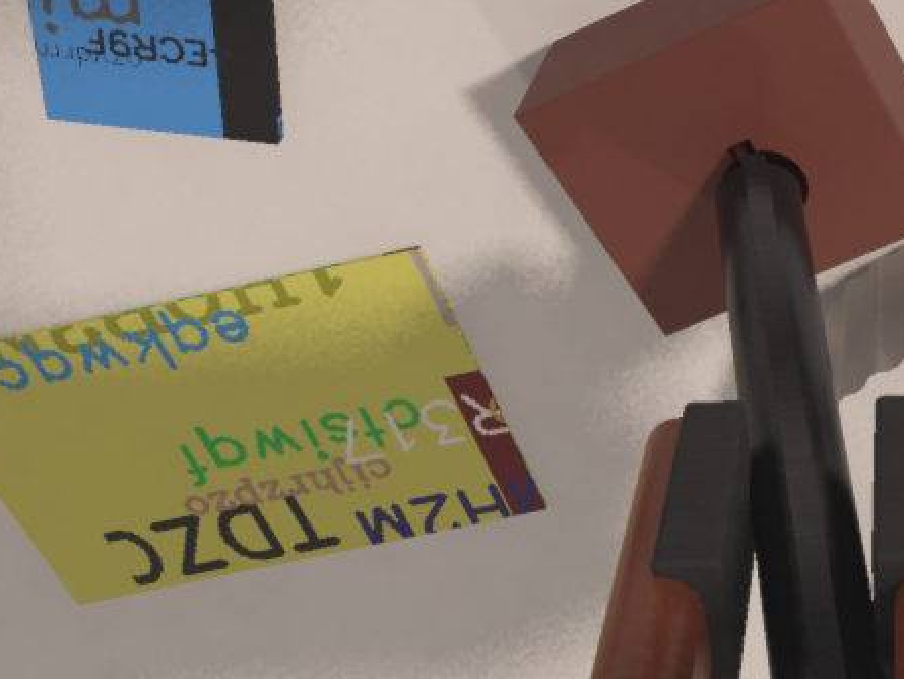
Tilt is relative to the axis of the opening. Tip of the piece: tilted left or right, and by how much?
Left by 13°
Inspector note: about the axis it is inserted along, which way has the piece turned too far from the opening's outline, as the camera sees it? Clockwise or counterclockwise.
clockwise
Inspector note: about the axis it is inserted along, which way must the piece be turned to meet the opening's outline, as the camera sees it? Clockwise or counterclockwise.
counterclockwise
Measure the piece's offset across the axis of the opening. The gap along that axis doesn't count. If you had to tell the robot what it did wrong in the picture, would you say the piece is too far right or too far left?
I'd say it's too far left.
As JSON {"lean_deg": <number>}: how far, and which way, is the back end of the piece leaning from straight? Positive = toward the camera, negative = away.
{"lean_deg": -14}
